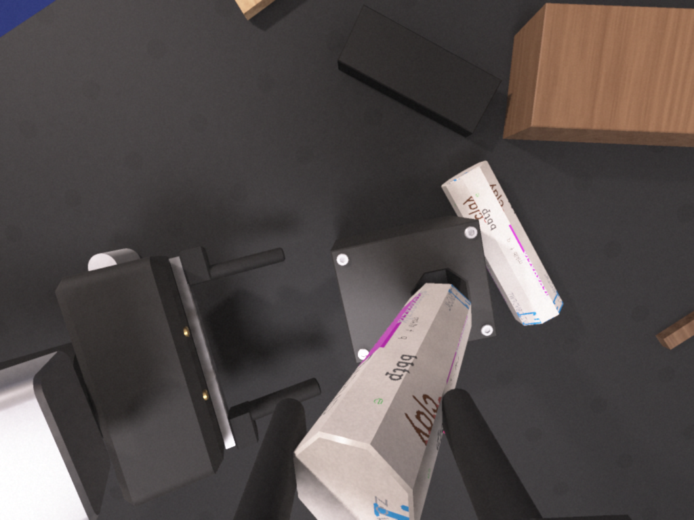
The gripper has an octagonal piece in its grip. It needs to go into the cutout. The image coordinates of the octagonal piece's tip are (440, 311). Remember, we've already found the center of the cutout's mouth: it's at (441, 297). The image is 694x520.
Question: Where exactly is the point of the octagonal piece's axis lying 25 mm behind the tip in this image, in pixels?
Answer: (428, 334)
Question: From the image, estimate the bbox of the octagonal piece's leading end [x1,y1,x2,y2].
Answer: [412, 284, 469, 338]
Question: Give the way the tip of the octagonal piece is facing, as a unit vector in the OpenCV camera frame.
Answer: [0.42, -0.25, 0.87]
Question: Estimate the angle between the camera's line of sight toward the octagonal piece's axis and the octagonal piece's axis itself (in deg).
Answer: 25°
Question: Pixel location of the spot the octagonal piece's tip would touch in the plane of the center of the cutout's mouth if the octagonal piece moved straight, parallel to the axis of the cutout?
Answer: (431, 300)
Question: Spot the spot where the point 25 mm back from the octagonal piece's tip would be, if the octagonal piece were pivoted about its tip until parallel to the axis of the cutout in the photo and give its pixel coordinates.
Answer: (454, 330)
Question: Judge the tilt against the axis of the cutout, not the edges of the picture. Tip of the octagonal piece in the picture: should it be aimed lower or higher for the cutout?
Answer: lower
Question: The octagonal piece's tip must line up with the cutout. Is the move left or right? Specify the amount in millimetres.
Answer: Right, 5.2 mm
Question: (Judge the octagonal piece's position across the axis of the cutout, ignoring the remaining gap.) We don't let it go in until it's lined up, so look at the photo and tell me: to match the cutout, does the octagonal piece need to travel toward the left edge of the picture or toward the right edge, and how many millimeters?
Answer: Toward the right edge, 5.2 mm
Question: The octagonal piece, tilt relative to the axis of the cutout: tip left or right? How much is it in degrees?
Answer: Right, 23°
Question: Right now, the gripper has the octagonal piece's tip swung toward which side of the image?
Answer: Right
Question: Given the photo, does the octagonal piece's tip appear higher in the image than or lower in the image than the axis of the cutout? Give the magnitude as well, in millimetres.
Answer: Lower, 1.3 mm
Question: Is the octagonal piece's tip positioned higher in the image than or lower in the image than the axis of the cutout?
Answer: Lower
